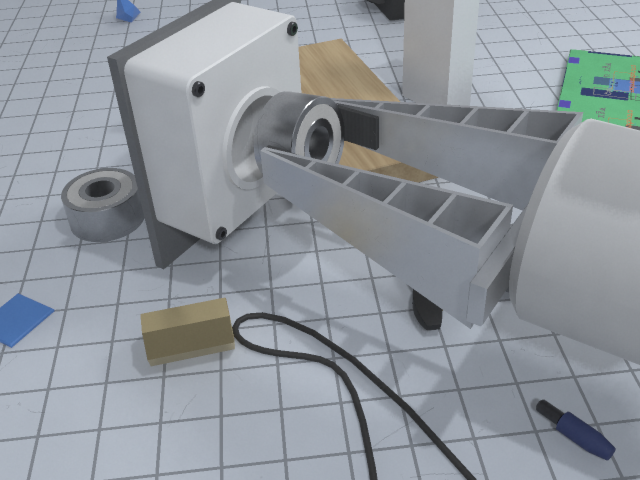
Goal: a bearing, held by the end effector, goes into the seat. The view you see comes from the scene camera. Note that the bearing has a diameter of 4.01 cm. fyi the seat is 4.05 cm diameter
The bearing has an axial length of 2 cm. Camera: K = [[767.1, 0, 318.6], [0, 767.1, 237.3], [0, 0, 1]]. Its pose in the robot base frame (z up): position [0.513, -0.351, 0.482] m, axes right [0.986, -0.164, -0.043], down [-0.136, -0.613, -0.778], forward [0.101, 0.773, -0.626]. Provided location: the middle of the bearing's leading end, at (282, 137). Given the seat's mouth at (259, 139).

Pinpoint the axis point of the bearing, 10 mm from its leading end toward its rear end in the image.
(300, 140)
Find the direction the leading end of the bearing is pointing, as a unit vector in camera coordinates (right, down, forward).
[-0.82, -0.22, 0.53]
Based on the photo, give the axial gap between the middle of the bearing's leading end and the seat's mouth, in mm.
13 mm
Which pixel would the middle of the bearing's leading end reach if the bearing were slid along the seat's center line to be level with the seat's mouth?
(258, 129)
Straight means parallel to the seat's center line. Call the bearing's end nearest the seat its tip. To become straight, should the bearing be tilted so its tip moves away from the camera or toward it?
It should be tilted so its tip moves toward the camera.
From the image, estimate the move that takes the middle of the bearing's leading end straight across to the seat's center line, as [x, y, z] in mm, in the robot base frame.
[0.0, 0.0, -5.2]
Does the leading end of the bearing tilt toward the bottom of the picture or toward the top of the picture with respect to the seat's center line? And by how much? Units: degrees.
Down, 6°
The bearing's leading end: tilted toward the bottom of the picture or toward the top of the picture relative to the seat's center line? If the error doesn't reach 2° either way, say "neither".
Down
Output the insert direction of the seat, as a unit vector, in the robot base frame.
[-0.73, 0.68, 0.00]
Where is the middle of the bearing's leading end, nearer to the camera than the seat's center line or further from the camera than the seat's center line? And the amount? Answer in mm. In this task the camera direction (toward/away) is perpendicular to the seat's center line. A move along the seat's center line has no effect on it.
Nearer, 3 mm
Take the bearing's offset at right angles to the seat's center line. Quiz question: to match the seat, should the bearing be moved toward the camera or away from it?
Away from it
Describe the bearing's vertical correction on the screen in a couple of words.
Move it down
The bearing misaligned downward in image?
No
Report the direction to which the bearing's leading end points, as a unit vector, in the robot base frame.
[-0.72, 0.68, -0.13]
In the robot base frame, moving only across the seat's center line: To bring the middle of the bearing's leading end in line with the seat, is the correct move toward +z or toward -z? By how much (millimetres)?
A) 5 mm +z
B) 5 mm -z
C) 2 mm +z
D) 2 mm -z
B
